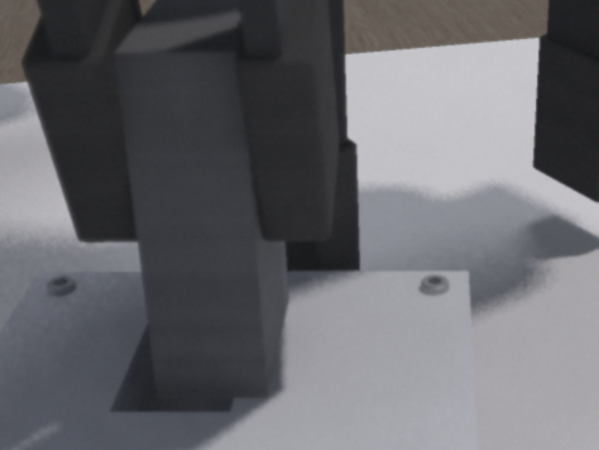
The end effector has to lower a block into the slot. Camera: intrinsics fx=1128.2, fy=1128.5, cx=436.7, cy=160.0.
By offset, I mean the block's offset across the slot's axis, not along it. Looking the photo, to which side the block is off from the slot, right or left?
Right

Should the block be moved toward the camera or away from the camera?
toward the camera

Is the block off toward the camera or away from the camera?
away from the camera

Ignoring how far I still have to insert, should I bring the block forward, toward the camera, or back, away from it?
I should bring it forward.
